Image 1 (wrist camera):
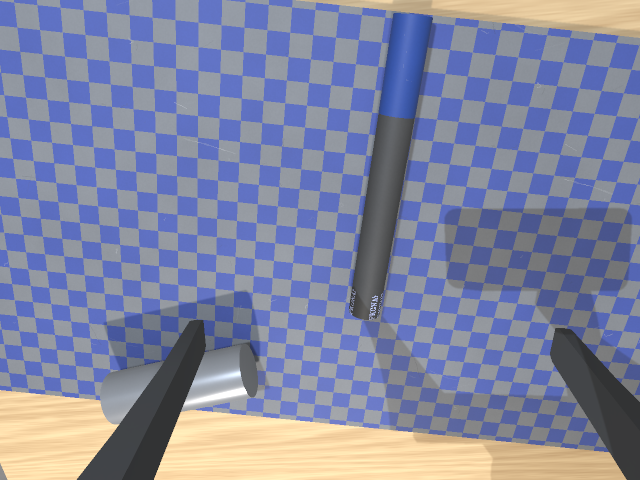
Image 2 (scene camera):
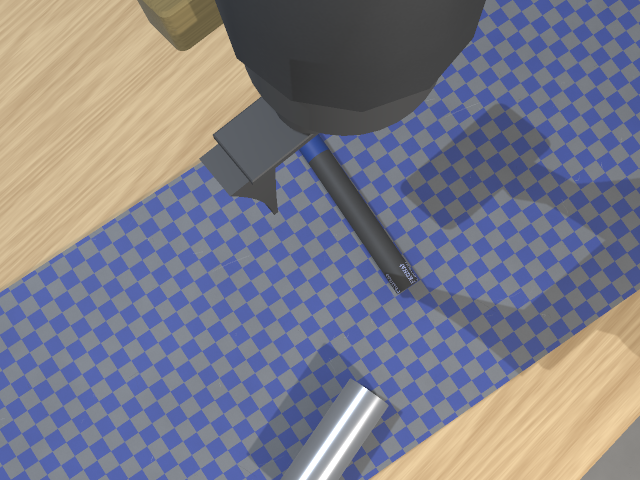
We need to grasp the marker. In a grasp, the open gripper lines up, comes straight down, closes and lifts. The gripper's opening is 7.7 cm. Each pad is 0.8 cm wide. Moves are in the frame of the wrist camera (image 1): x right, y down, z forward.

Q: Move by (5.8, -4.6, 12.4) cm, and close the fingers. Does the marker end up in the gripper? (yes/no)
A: no

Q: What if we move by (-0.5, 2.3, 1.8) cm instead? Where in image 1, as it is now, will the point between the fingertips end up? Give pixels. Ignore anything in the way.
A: (347, 413)

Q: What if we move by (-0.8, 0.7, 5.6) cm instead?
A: (332, 326)

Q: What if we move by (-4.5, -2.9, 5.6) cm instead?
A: (224, 218)

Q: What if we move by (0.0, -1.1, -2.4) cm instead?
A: (392, 297)
